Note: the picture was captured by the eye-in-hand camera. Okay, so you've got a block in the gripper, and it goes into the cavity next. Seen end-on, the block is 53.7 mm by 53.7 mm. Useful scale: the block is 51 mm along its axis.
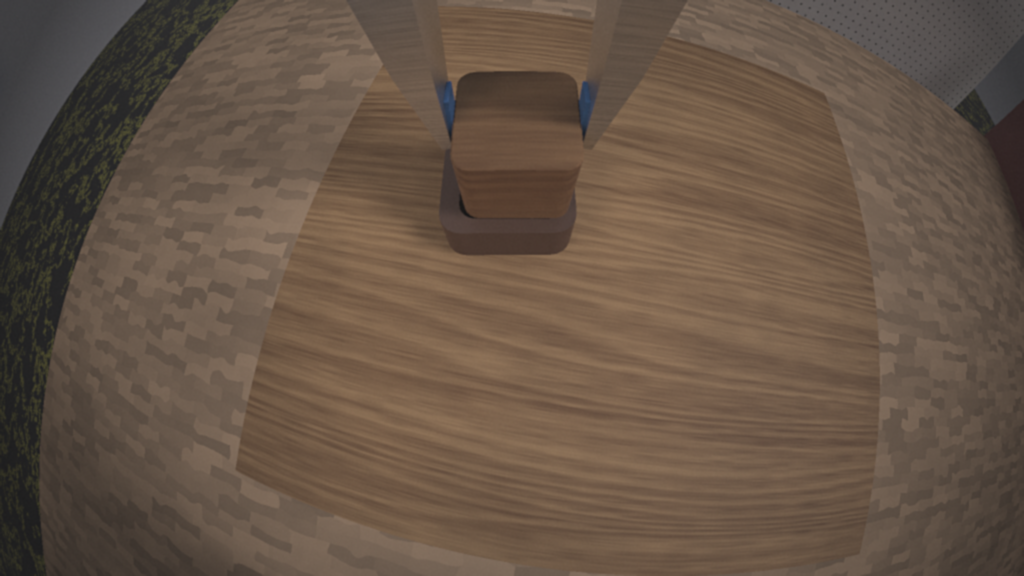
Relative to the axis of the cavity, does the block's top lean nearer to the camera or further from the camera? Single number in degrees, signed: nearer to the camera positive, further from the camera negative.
6.3
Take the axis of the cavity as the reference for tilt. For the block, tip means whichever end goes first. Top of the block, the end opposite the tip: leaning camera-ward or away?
Camera-ward
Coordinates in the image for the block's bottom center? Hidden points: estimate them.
[516, 172]
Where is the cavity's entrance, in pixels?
[512, 173]
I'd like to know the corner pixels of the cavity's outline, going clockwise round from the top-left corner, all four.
[464, 136], [560, 135], [566, 218], [458, 219]
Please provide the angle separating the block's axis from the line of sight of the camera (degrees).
29.1
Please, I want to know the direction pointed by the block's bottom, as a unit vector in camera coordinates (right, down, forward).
[0.00, 0.21, 0.98]
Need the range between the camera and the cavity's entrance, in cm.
21.6 cm
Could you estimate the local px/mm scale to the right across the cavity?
1.9
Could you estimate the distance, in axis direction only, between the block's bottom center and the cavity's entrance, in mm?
3.0
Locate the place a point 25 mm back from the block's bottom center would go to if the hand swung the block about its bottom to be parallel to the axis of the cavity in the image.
[516, 142]
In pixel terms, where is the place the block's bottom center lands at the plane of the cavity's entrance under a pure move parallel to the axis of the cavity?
[516, 175]
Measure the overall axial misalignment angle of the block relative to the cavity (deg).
6.3
